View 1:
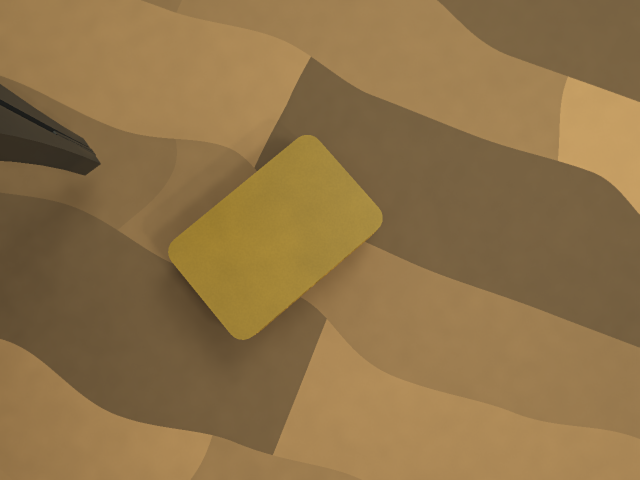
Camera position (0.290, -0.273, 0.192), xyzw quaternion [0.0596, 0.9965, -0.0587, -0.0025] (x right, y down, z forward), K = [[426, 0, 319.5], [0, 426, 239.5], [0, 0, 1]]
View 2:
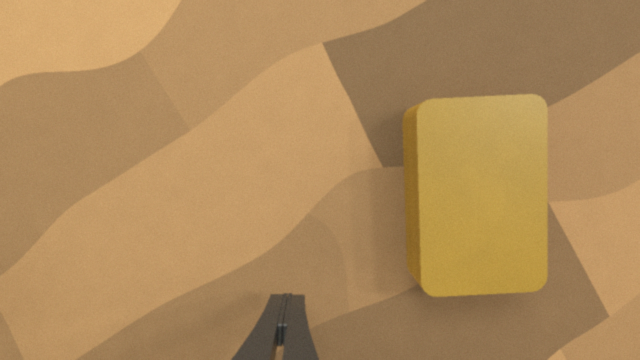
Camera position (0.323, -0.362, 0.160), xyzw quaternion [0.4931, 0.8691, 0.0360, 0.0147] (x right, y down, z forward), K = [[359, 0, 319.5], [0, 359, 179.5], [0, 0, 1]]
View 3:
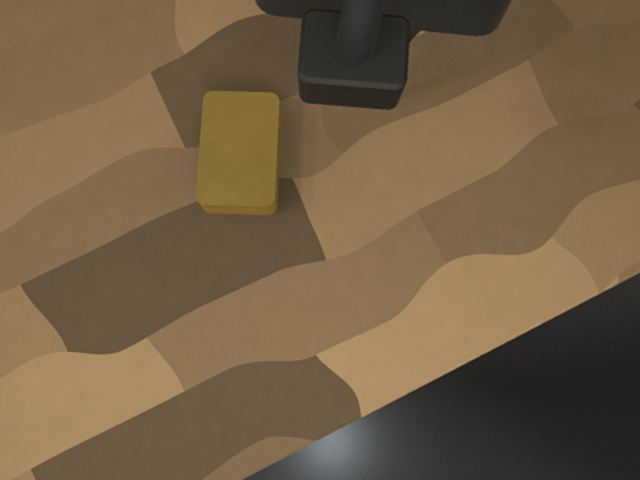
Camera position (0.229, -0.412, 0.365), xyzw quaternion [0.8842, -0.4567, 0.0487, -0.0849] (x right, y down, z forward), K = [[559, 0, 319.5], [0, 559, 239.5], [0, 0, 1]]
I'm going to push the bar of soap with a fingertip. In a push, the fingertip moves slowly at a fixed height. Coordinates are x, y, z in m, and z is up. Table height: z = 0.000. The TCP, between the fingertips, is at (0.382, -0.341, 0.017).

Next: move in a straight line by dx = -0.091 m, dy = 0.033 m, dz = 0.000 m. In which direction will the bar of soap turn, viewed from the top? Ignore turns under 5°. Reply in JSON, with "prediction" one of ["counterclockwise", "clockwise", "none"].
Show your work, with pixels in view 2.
The push goes from (287, 302) to (474, 151).
In view 2, it goes mostly right.
The center of mass is at (470, 194). Projected to the push's height, it's at (476, 195).
The push's line passes above the center of mass.
Pushing right, above the center of mass, turns it clockwise.
Answer: {"prediction": "clockwise"}

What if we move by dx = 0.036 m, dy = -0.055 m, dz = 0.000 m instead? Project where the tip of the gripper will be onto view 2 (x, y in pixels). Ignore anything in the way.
(127, 307)

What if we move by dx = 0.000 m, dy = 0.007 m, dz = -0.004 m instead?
(302, 305)
